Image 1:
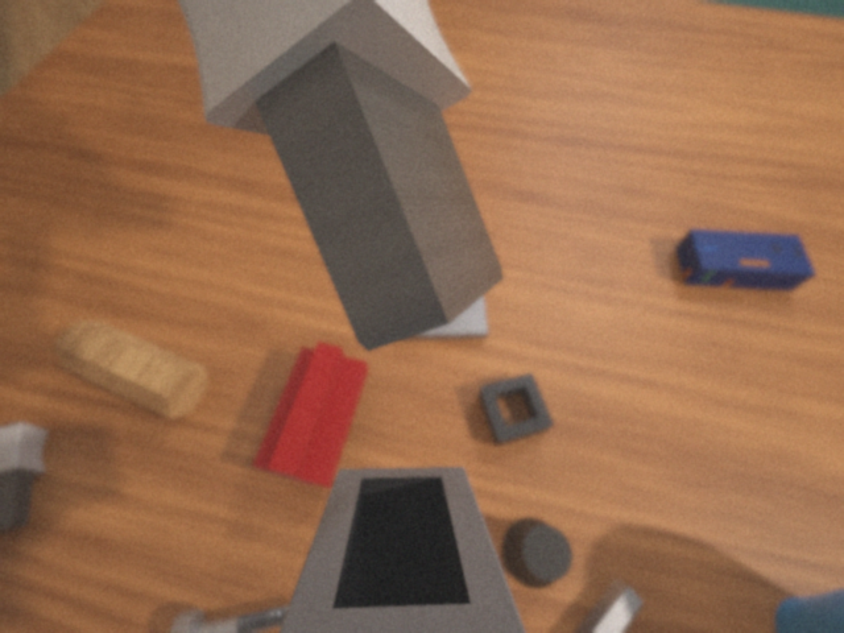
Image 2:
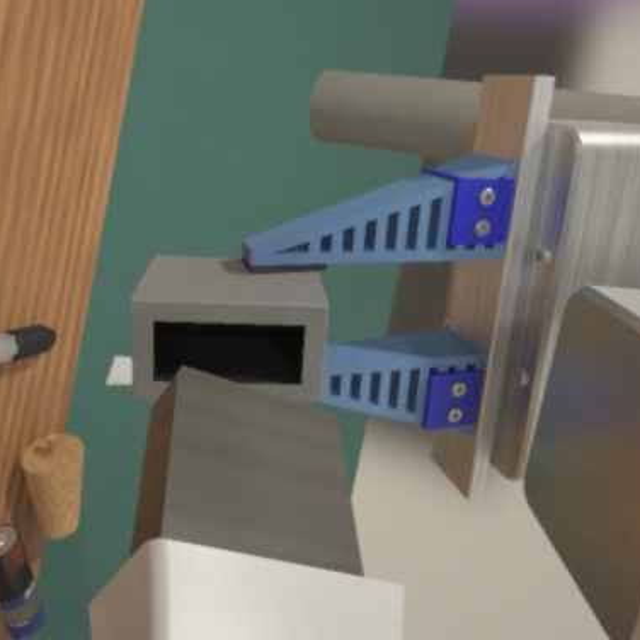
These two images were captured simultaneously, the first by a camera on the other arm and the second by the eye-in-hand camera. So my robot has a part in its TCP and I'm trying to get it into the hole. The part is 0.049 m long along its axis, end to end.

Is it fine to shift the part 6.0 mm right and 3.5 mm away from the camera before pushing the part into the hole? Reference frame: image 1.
No. That move goes the wrong way. Tilt the part's back end 22° right and 4° away from the camera, pivoting on its tip. Roll it 26° counterclockwise, as seen from its back end. Move the part 6.0 mm left and 3.5 mm away from the camera. Then guide it straight in.
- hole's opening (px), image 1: [401, 524]
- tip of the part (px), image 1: [447, 308]
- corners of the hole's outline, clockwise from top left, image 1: [361, 478], [441, 476], [471, 604], [332, 608]
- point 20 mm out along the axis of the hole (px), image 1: [401, 378]
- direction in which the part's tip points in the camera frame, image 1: [0.38, 0.92, 0.09]
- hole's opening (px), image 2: [229, 353]
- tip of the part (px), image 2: [247, 407]
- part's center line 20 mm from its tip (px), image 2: [249, 539]
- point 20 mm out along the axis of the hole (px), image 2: [224, 406]
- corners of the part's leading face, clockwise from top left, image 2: [182, 365], [332, 412], [301, 443], [156, 402]
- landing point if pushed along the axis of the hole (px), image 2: [248, 328]
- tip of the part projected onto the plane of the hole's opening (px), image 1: [447, 538]
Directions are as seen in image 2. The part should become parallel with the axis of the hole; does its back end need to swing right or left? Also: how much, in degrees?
3° left
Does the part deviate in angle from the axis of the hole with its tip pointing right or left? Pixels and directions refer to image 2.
left
